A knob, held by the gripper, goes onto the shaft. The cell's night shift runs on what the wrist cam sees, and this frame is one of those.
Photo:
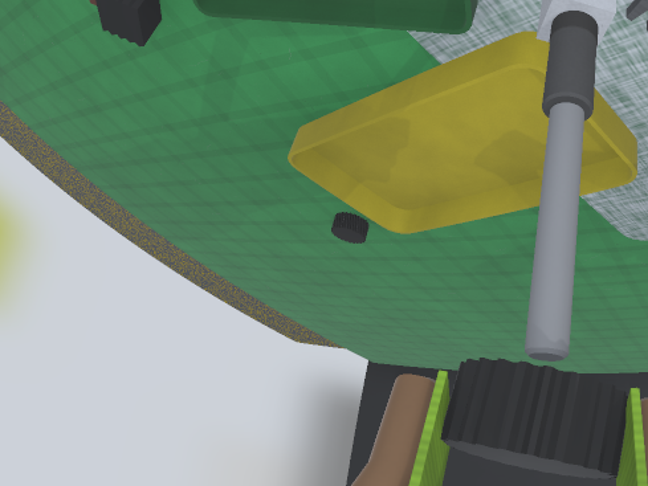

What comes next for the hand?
Tilt the knob's back end 7° right and 2° to the far side, pivoting on its leading end. Move the knob 2 mm to the near side. Then slide it straight on.
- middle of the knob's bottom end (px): [543, 386]
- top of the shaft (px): [546, 357]
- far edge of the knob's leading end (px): [542, 401]
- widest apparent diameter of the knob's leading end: 161 px
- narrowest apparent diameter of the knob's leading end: 34 px
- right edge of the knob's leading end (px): [622, 400]
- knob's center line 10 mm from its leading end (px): [531, 443]
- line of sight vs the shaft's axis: 77°
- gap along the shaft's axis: 5 mm
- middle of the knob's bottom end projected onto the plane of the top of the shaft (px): [546, 359]
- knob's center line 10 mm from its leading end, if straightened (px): [539, 444]
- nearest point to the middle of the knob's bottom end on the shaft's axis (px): [543, 384]
